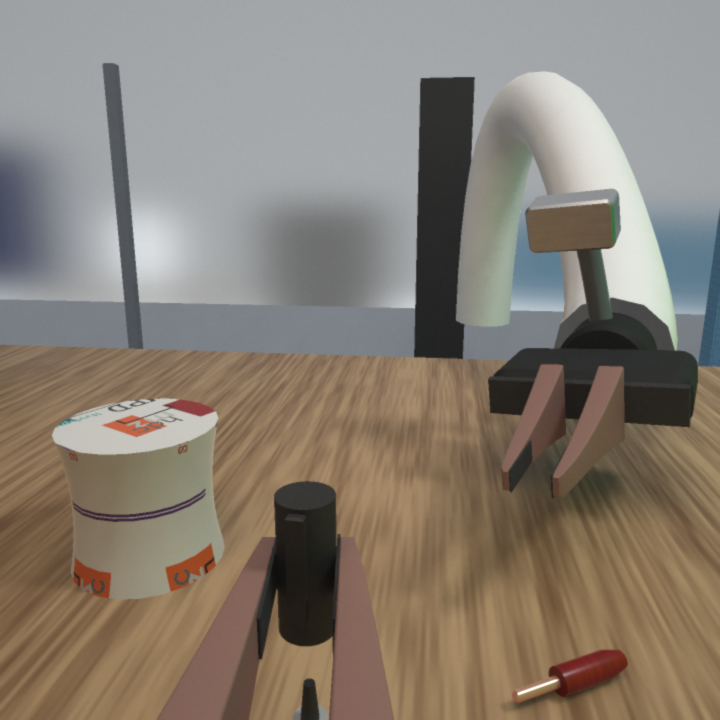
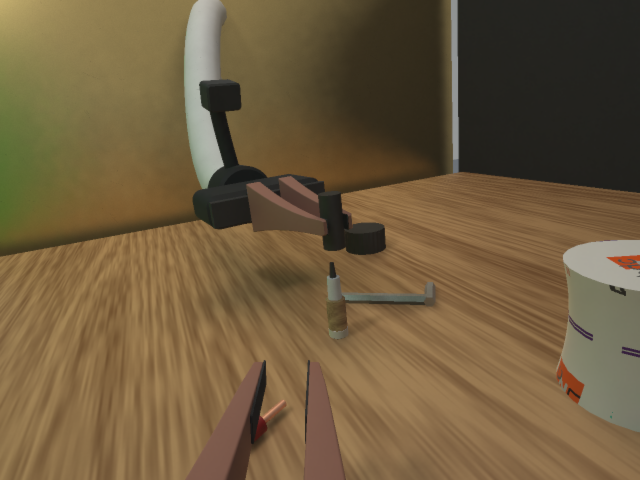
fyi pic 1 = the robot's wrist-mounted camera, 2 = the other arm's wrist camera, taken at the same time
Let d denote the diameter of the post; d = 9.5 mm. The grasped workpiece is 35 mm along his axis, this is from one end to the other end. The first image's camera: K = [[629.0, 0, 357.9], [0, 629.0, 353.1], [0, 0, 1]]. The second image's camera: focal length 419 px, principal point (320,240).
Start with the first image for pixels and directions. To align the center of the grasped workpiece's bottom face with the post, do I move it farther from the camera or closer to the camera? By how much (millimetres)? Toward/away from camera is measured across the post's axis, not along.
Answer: Closer, 5.2 mm
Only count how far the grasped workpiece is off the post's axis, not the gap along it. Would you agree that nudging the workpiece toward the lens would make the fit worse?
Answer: No
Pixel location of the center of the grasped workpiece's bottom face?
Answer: (308,627)
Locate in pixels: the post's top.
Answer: (309,682)
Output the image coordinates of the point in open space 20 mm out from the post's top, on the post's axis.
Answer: (307,610)
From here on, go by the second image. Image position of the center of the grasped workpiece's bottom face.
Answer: (334,247)
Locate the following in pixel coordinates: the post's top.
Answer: (331,262)
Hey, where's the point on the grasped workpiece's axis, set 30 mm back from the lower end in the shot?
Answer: (330,201)
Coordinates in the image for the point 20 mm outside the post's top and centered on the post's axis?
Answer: (328,233)
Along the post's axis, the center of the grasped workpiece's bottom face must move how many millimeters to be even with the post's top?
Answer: 11.6 mm
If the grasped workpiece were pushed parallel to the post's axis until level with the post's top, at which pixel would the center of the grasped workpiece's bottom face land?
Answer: (336,264)
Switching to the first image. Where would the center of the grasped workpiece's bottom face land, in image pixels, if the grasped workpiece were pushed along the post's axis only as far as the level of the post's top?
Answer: (309,667)
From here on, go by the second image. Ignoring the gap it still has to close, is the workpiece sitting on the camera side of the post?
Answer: Yes
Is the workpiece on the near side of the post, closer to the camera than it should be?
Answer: Yes
